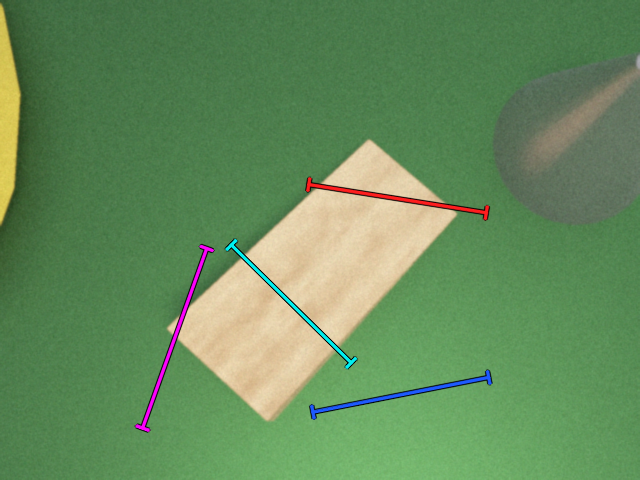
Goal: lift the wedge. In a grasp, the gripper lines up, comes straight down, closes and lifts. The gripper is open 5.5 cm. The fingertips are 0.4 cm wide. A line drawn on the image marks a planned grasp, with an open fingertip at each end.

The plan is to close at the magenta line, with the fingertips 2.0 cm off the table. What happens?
It slips out as the fingers close.
